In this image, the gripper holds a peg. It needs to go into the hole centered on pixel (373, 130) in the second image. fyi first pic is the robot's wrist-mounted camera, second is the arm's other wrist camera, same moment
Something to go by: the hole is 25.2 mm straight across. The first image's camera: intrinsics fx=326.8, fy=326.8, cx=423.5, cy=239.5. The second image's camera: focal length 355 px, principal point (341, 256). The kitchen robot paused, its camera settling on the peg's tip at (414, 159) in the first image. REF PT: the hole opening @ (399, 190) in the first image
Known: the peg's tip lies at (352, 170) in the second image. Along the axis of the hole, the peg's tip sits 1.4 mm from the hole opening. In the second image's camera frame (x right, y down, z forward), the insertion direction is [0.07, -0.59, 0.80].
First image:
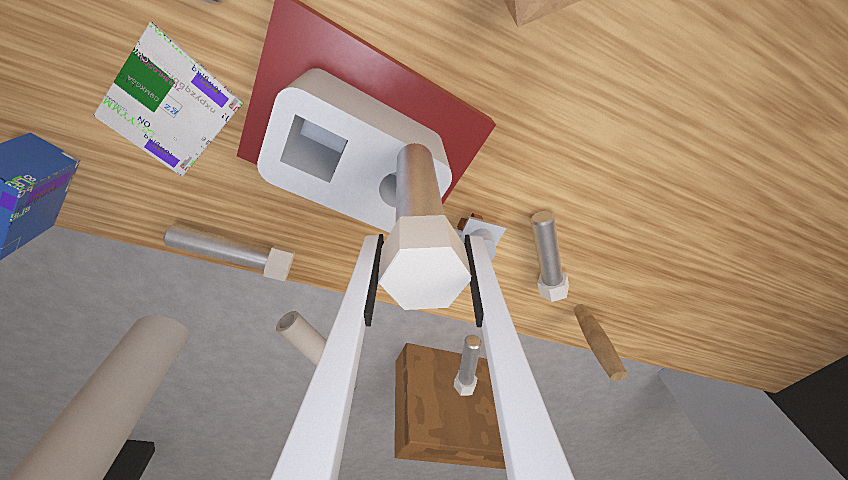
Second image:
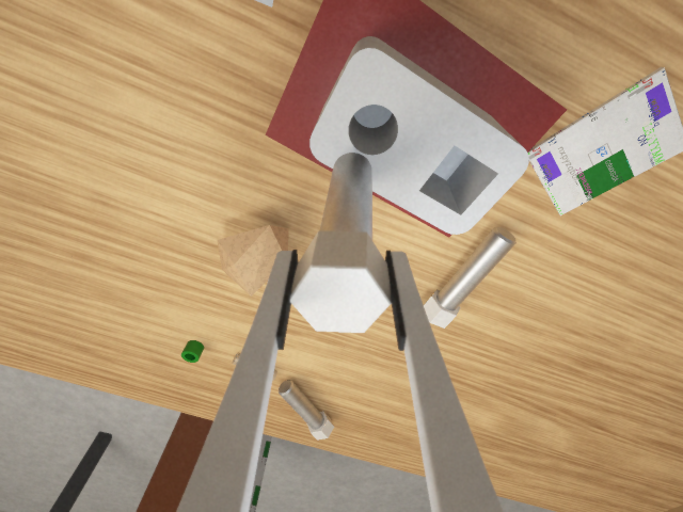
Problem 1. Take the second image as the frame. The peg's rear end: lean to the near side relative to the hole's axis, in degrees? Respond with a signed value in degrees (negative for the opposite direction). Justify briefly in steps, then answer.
If it were straight, the peg would be seen about 23° from end-on
It's seen about 23° from end-on
Its rear end leans 23 - 23 = 0°
=> 0
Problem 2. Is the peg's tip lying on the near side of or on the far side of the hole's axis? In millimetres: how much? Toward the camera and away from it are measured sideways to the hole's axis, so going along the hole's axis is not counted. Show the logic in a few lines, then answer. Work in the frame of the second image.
The second image: tip at (352, 170), hole at (373, 130)
The first image: tip at (414, 159), hole at (399, 190)
Let g be the gap along the axis, d the offset away from the second image's camera, and s the offset to the right in the second image
s ≈ -9.6 mm
In the second image it looks 19.5 mm out along the axis: 0.29 g + 0.95 d + 0.08 s = 19.5
In the first image it looks -18.0 mm out along the axis: 0.47 g - 0.88 d + 0.03 s = -18.0
Solving: g = 1.4 mm, d = 20.9 mm
=> far side, 20.9 mm
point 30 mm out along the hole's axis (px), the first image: (399, 216)
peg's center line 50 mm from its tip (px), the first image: (418, 202)
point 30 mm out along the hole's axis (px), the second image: (373, 151)
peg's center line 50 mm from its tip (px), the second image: (347, 216)
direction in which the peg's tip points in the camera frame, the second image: [0.07, -0.59, 0.80]
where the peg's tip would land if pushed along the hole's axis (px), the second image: (352, 169)
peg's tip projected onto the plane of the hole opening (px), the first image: (414, 158)
